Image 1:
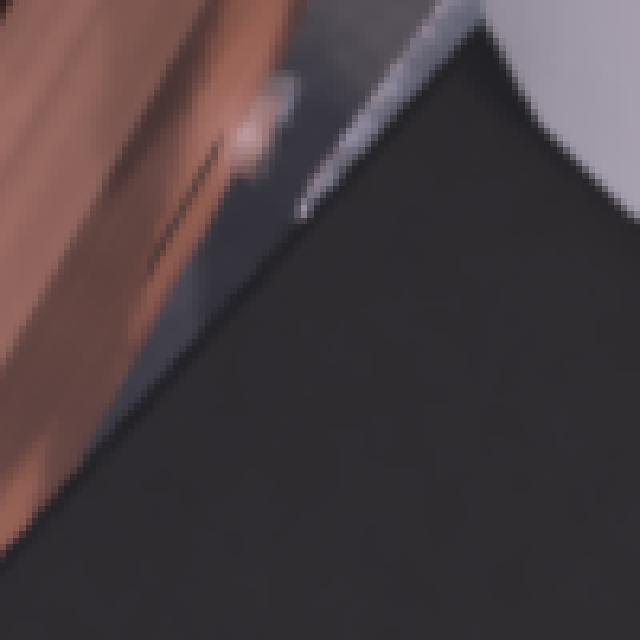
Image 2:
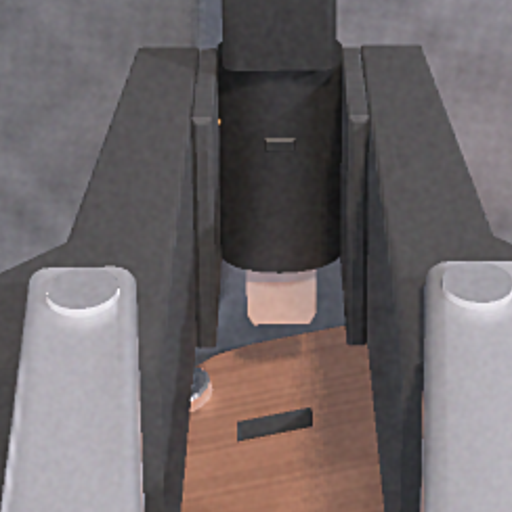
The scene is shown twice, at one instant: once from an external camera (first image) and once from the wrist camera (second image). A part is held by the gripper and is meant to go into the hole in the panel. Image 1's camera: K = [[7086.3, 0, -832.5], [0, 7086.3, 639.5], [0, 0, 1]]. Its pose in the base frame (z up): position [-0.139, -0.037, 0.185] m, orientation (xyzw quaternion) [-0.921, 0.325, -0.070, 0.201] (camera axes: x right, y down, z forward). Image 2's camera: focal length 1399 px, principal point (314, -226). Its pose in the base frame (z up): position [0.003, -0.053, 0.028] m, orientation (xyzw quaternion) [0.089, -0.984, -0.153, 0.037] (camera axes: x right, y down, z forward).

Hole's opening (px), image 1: (184, 206)
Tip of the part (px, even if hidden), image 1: (355, 383)
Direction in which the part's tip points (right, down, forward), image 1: [-0.76, -0.62, 0.20]
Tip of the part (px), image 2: (281, 319)
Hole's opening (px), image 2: (274, 424)
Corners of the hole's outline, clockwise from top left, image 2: (237, 421), (311, 406), (313, 426), (237, 441)
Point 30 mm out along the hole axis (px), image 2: (204, 164)
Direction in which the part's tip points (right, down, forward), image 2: [0.00, 0.97, 0.24]
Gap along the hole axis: 9.7 mm
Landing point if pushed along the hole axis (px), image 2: (302, 398)
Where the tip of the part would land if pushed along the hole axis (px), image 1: (148, 285)
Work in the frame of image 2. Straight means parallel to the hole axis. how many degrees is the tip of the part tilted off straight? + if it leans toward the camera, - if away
+2°
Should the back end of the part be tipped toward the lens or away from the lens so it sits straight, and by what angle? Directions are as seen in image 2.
Toward the lens, 2°
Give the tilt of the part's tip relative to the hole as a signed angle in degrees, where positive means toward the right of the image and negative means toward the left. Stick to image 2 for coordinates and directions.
-12°
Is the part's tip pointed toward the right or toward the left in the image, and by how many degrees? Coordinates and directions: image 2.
Toward the left, 12°
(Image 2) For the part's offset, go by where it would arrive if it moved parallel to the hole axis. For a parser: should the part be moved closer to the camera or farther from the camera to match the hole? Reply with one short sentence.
It should be moved closer to the camera.
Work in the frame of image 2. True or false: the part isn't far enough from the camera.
False
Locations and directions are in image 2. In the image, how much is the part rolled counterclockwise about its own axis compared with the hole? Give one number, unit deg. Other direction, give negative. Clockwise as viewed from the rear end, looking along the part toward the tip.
-1
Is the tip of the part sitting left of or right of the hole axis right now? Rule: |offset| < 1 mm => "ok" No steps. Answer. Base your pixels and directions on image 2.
Right
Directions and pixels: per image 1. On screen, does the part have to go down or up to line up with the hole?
Up
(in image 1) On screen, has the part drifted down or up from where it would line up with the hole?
Down
